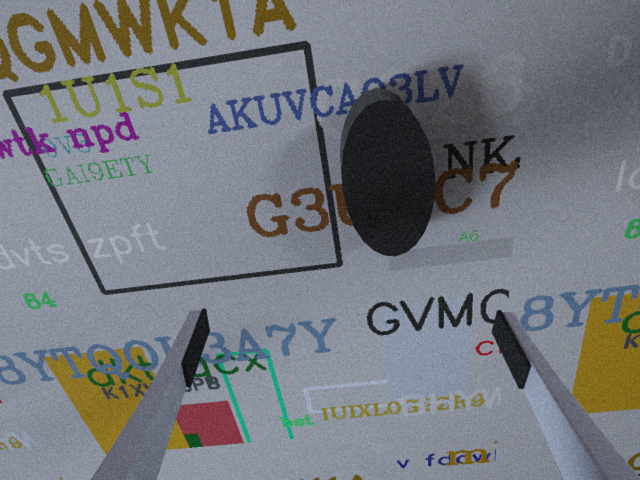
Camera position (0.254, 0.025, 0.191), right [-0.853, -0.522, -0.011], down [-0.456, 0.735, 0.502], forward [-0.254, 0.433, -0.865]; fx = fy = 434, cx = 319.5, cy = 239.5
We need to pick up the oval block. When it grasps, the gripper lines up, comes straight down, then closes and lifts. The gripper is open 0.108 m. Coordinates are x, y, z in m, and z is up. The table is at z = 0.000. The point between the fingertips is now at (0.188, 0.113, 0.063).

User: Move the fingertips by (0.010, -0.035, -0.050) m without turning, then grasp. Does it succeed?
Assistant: Yes

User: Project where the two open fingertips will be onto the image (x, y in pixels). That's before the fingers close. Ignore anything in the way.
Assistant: (248, 182) and (495, 183)

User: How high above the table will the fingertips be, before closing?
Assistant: 0.014 m

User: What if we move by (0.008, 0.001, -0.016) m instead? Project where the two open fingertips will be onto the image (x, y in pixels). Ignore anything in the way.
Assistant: (199, 287) and (464, 289)

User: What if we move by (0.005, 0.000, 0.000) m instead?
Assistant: (197, 314) and (484, 315)

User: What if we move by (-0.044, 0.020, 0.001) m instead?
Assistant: (284, 393) and (540, 395)

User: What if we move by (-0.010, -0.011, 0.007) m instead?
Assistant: (241, 323) and (541, 325)
